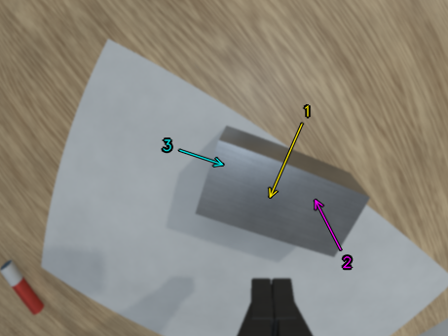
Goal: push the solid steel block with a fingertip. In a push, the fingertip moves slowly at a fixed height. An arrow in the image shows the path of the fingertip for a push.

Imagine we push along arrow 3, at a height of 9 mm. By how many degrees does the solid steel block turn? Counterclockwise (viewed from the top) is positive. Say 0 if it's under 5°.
0
